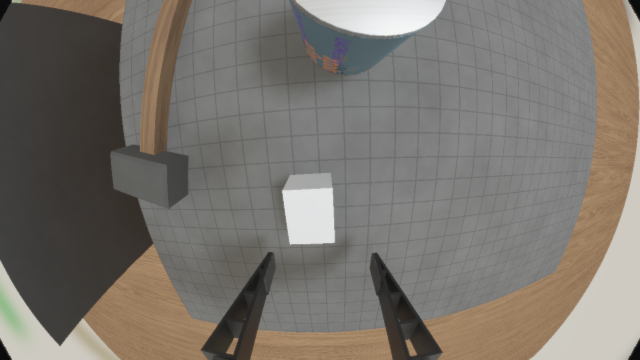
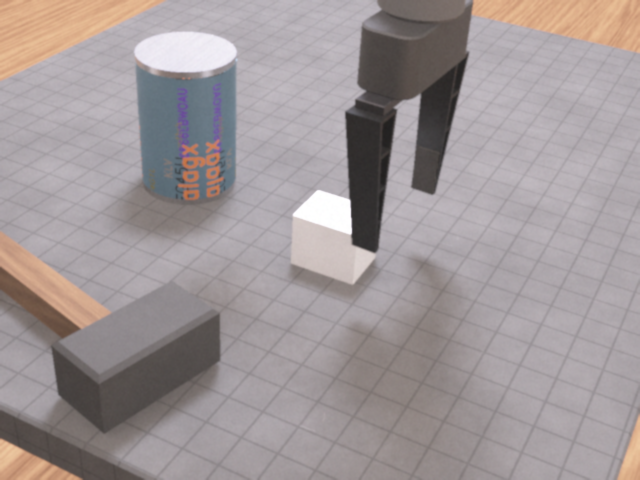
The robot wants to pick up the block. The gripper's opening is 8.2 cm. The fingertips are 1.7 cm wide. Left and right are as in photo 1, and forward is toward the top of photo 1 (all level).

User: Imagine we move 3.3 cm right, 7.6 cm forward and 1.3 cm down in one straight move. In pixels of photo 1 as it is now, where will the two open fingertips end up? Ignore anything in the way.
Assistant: (313, 170) and (415, 171)

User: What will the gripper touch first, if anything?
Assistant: The block

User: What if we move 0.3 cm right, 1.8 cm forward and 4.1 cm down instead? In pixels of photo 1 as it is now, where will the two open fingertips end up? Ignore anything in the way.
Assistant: (283, 219) and (367, 220)

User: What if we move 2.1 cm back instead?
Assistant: (277, 277) and (367, 277)

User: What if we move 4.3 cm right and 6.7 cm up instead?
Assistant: (325, 326) and (445, 313)

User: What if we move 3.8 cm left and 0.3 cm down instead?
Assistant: (235, 254) and (326, 259)

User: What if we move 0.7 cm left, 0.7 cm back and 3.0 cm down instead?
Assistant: (274, 246) and (357, 248)

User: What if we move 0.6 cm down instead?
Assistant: (276, 256) and (369, 256)
